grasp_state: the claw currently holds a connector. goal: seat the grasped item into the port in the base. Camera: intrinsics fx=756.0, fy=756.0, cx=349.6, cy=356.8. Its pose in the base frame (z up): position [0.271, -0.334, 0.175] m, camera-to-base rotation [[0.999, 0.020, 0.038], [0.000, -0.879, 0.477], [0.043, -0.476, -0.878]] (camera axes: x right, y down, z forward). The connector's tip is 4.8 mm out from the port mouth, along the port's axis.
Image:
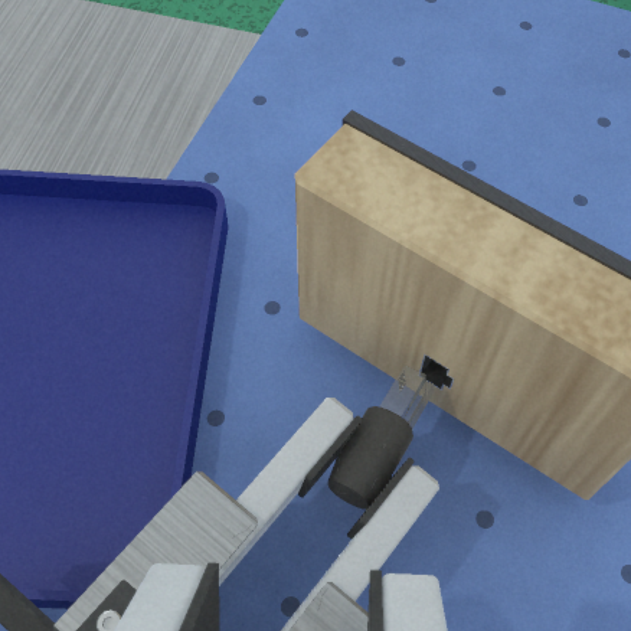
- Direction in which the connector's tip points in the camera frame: [0.49, -0.76, 0.43]

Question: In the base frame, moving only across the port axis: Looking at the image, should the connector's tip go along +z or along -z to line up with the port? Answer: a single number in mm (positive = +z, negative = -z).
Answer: 0.4
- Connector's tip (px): (416, 380)
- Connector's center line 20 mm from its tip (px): (382, 437)

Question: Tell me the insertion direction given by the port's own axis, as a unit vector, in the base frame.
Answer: [0.58, 0.82, 0.00]

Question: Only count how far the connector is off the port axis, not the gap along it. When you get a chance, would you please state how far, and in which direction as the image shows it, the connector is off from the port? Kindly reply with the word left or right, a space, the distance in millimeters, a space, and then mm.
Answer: left 2.6 mm

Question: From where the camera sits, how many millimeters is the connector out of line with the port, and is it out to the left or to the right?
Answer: 2.6 mm, to the left
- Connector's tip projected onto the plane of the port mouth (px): (425, 367)

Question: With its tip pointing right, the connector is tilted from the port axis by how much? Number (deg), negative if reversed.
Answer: -5

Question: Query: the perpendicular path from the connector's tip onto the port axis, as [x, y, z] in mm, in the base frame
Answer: [2.2, -1.6, 0.4]
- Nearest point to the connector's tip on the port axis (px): (424, 384)
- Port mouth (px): (433, 372)
